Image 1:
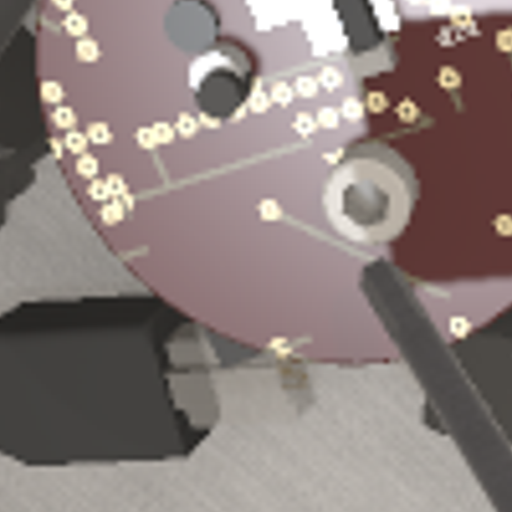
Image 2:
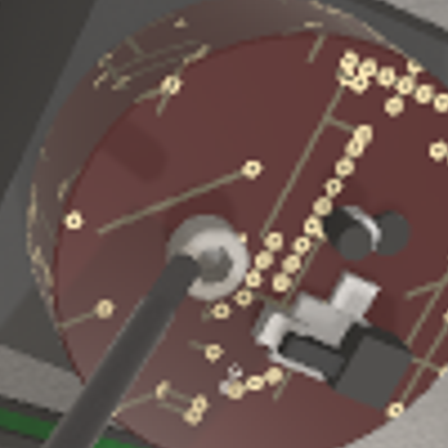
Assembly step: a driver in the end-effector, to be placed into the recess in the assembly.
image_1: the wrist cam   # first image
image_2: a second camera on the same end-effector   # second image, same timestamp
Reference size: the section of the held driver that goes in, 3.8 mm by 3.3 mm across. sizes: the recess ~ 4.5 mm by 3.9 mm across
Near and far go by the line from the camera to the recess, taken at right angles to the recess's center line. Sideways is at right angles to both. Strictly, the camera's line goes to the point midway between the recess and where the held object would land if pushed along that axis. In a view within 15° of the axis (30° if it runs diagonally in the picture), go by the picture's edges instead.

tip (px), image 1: (378, 275)
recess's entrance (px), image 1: (365, 203)
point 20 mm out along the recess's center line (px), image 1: (329, 275)
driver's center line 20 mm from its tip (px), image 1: (456, 402)
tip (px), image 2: (184, 267)
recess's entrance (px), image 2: (213, 266)
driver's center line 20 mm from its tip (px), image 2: (124, 359)
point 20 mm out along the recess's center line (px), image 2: (258, 332)
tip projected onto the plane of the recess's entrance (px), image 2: (173, 250)
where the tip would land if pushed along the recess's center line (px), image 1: (387, 255)
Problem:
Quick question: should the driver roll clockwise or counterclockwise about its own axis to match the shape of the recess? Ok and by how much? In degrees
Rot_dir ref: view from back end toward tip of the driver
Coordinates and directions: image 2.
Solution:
Unclear from this view: somewhere between 22 degrees clockwise and 7 degrees counterclockwise. I'd look again from closer, or from another side.
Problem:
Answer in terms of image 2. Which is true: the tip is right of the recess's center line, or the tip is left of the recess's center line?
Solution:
left
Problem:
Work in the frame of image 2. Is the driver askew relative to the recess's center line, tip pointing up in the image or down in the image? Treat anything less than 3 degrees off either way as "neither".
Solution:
up
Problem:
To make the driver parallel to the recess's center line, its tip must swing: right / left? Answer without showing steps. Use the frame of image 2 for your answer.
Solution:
left
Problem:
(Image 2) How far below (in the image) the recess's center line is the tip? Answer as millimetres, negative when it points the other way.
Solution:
-1.8
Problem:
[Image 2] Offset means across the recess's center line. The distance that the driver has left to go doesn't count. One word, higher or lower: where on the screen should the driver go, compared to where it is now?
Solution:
lower
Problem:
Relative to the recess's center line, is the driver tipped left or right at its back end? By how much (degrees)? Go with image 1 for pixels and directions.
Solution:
29 degrees right
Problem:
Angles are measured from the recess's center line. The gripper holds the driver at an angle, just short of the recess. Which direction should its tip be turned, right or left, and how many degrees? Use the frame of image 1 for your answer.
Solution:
Right, 29 degrees
